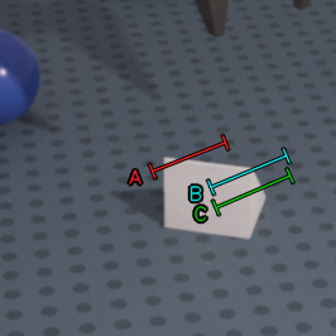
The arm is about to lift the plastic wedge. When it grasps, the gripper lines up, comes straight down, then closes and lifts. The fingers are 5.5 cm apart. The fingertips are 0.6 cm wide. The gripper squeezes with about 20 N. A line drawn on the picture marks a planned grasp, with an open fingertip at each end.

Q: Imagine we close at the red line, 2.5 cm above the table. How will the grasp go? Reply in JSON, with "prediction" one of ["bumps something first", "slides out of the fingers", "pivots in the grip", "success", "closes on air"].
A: {"prediction": "closes on air"}
